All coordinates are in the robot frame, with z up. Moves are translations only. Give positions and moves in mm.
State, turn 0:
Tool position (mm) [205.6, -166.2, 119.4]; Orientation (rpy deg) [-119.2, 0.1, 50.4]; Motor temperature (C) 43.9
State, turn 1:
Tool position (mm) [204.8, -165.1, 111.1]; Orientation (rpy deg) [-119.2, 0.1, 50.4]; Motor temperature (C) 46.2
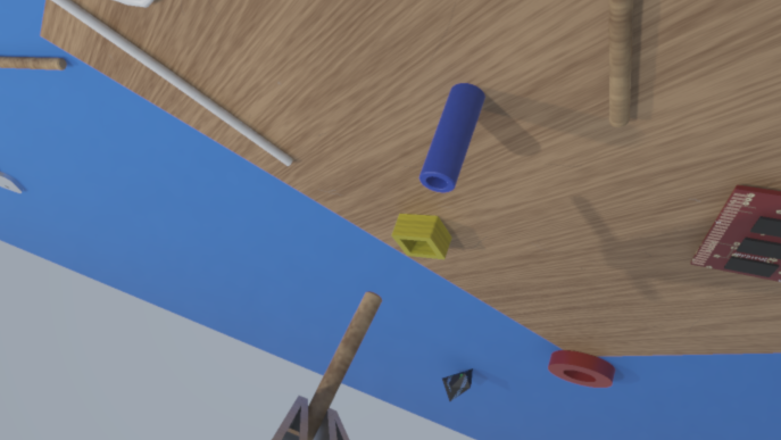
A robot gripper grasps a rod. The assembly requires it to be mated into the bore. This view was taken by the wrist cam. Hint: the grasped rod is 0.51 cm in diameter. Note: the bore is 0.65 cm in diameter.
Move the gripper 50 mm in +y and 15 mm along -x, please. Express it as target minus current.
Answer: [-15.0, 50.0, 0.0]
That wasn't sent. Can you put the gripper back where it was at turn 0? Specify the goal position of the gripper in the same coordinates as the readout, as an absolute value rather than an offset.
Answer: [205.6, -166.2, 119.4]
